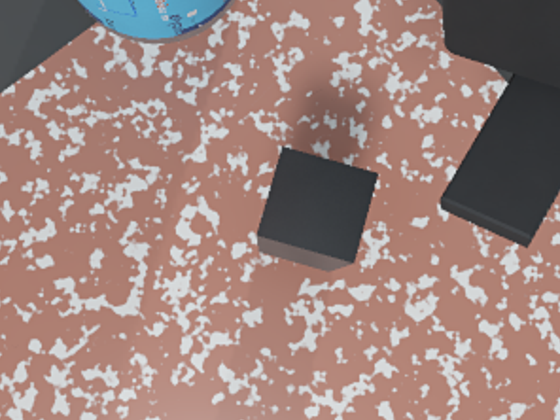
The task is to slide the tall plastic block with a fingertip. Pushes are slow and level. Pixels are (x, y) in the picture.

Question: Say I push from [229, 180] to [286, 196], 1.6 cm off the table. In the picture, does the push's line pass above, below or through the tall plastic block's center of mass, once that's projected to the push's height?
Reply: Above it

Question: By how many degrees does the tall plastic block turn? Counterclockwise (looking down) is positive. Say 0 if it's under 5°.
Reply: -19
